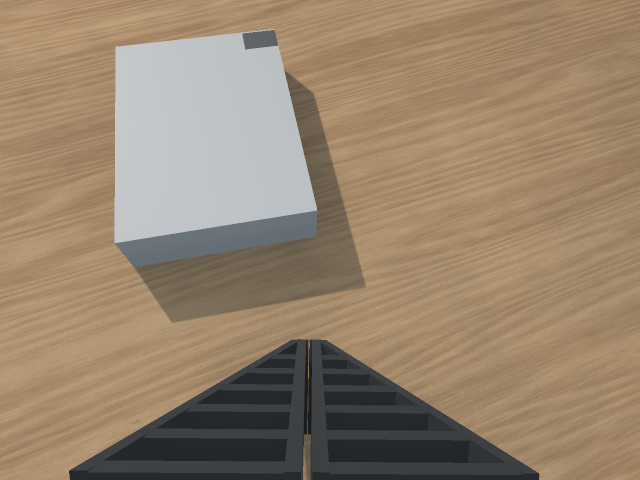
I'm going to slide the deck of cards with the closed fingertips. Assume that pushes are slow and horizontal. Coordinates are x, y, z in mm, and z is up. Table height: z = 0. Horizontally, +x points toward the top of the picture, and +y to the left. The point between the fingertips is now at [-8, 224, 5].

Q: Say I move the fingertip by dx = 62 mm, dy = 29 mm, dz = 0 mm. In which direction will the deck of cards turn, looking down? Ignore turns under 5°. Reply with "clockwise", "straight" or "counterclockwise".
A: straight

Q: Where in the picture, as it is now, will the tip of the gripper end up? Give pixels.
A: [227, 173]

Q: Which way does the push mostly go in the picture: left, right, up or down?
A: up

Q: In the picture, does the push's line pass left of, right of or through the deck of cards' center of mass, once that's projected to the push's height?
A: Through it
